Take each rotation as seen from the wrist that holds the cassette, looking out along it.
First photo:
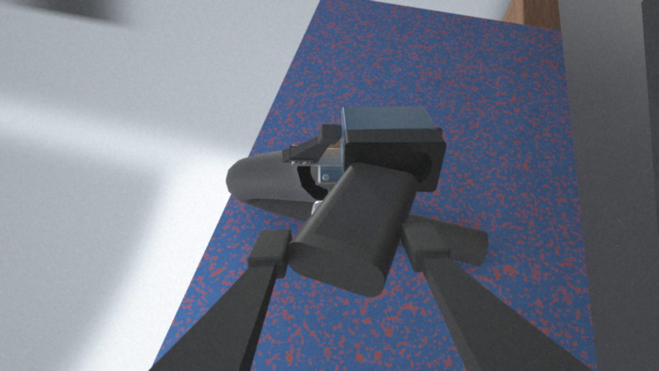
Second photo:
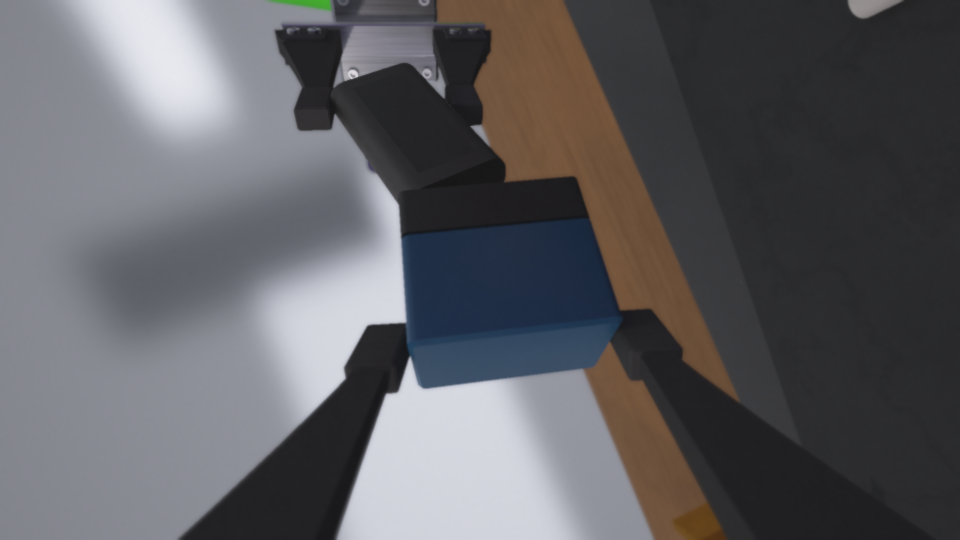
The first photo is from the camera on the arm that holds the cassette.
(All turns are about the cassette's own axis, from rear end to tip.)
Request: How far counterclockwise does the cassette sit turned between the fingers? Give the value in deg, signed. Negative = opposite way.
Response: -5
